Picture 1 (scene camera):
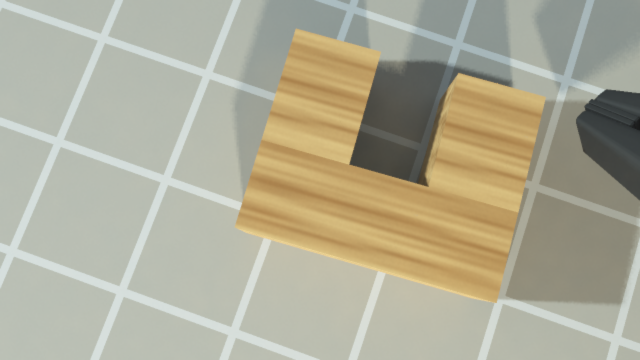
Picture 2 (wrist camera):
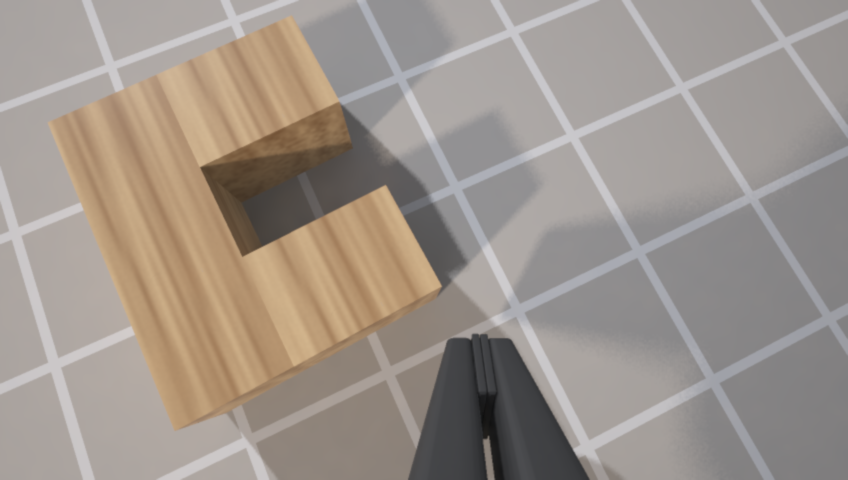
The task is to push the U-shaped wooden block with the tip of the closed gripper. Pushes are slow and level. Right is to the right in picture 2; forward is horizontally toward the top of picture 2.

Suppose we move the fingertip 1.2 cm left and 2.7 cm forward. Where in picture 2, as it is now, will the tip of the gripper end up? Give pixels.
(424, 239)

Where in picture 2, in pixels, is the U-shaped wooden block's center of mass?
(247, 223)

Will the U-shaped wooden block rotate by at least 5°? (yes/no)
yes

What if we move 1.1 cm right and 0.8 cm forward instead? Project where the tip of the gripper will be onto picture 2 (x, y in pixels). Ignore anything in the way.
(521, 319)
